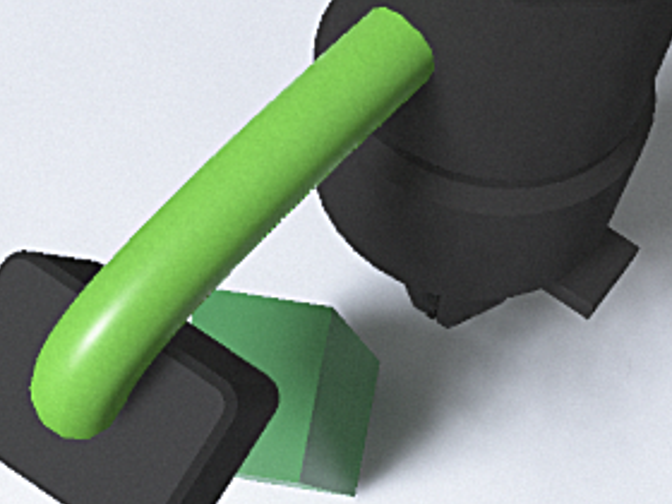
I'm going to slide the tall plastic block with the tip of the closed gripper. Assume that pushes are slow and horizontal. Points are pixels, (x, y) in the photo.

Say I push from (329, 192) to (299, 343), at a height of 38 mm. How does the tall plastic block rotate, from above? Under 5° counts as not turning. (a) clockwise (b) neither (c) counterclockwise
b
